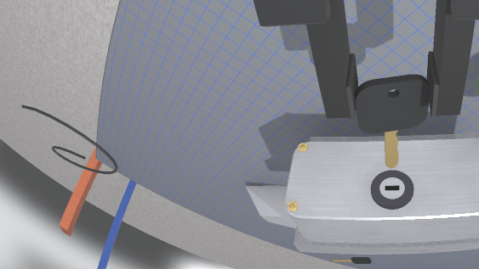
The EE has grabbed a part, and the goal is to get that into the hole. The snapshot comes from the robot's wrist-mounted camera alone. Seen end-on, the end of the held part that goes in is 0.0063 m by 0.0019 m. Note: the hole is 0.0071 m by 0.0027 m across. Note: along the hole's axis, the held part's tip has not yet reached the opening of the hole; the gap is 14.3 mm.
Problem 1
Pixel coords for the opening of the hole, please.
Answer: (392, 188)

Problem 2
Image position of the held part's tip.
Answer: (392, 166)

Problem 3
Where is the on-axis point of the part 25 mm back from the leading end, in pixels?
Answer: (392, 134)

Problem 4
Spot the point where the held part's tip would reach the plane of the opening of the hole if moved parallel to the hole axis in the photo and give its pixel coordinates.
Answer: (392, 181)

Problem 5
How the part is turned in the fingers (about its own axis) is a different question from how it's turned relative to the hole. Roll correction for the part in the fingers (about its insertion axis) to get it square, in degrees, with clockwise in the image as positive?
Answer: 11°

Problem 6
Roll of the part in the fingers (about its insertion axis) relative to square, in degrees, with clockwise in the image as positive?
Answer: -11°

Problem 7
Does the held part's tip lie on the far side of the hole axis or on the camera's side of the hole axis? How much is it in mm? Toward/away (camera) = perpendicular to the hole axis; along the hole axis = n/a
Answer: 3.7 mm to the far side

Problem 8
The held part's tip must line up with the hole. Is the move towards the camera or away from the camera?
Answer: Towards

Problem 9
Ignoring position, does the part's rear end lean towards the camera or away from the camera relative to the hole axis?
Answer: Towards

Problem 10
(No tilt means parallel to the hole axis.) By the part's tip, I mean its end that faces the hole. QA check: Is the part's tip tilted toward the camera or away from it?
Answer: The tip is tilted 2° away from the camera.

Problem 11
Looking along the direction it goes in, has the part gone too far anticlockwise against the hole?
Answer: Yes

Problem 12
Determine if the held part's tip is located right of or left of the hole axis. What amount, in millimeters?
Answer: 0.3 mm right
